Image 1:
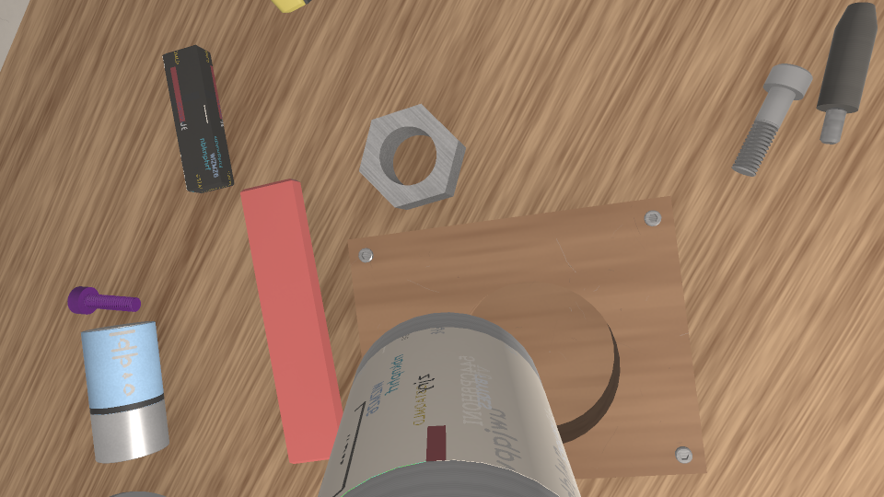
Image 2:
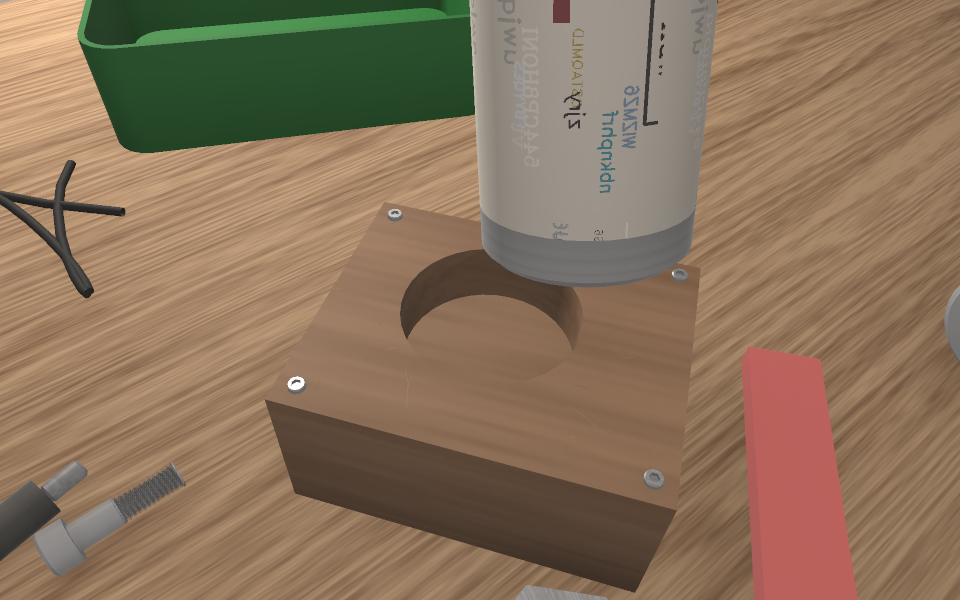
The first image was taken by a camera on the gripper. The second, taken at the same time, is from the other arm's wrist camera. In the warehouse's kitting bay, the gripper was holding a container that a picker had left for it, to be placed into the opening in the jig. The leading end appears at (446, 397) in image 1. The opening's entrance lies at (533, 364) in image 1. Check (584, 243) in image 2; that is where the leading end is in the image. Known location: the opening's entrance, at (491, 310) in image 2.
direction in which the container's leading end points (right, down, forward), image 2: [0.05, 0.87, 0.49]
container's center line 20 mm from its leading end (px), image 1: (447, 444)
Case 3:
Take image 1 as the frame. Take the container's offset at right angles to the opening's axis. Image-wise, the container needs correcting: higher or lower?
Higher
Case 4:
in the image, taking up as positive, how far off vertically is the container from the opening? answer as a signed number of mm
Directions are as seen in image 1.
-3.2 mm
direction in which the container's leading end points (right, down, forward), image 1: [0.00, -0.26, 0.97]
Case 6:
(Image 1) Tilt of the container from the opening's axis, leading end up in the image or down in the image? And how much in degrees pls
14.3 degrees up
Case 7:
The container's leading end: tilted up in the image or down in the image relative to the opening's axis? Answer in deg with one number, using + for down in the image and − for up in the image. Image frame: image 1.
-14.3
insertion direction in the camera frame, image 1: [0.20, -0.01, 0.98]
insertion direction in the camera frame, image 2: [-0.03, 0.68, 0.73]
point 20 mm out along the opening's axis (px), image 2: (495, 254)
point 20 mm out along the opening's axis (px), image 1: (530, 380)
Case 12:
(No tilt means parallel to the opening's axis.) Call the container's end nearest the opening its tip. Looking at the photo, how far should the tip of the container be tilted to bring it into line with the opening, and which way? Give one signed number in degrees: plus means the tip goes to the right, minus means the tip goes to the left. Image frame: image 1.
11.1°
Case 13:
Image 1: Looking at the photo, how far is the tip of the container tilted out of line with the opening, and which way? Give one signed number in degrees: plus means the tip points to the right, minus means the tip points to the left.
-11.1°
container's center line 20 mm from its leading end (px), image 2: (586, 157)
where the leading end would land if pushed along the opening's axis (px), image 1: (465, 372)
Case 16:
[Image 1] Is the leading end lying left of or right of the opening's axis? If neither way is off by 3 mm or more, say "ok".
left
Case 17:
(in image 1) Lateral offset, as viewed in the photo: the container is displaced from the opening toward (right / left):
Left
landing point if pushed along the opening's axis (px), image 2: (568, 326)
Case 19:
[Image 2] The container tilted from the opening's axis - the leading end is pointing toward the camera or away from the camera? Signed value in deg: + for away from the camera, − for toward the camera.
-16.9
